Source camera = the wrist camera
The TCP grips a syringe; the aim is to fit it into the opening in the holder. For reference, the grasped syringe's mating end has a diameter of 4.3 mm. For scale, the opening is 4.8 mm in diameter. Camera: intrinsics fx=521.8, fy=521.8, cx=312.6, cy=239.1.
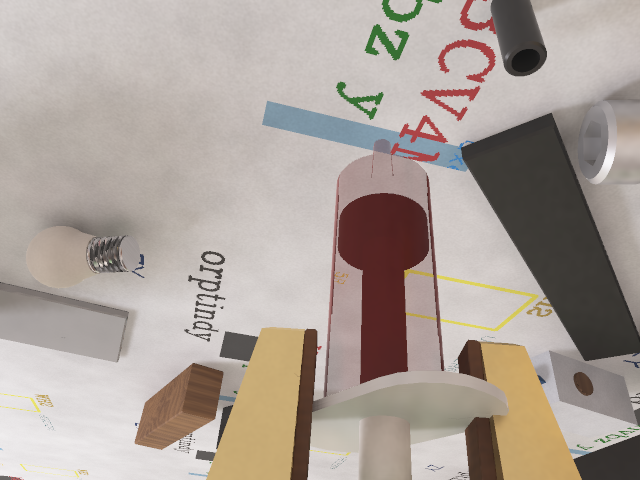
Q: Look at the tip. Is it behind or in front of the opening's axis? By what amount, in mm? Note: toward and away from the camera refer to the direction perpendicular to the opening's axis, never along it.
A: behind, 12.2 mm
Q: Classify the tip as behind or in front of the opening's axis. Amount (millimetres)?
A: behind, 12.2 mm
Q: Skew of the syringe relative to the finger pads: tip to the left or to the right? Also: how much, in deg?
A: 0 degrees
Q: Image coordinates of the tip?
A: (382, 145)
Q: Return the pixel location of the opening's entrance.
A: (525, 60)
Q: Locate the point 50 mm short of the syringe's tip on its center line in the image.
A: (384, 377)
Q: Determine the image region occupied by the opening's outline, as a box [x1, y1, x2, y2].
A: [511, 48, 539, 72]
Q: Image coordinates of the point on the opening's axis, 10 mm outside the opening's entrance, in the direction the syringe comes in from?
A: (535, 97)
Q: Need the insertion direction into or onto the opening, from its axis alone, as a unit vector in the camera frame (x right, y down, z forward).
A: [0.07, -0.80, 0.59]
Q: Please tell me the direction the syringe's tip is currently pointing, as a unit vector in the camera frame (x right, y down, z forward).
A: [0.07, -0.80, 0.59]
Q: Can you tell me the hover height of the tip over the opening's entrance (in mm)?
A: 2.0 mm
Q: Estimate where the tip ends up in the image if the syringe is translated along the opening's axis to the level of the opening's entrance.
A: (382, 138)
